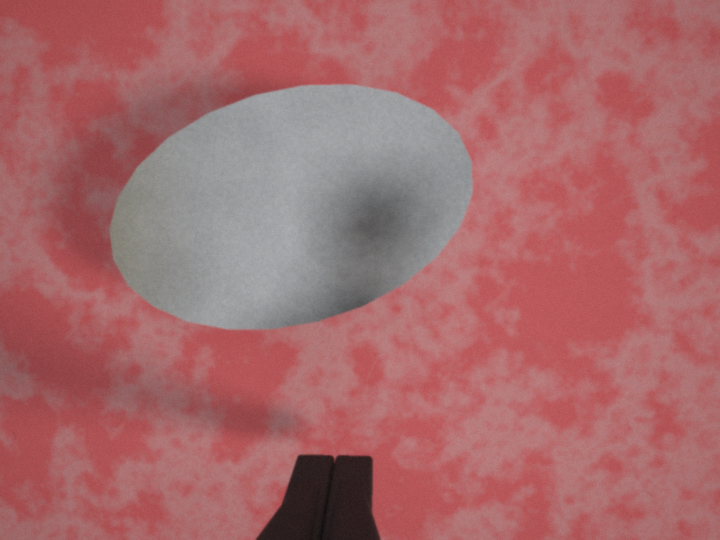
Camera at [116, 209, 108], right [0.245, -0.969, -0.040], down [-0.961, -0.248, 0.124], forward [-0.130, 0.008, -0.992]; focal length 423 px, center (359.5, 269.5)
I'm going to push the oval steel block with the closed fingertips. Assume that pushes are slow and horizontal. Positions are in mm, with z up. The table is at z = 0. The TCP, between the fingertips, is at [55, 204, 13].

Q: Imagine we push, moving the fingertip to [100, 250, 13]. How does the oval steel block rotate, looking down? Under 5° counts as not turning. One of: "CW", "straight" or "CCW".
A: CW

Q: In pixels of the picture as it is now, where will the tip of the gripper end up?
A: [185, 241]

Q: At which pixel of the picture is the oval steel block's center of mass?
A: [295, 212]

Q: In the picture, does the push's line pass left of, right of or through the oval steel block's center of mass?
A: Left of it

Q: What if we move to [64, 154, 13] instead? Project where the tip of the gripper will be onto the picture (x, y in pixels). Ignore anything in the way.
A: [547, 489]

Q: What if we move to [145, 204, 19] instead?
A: [437, 84]
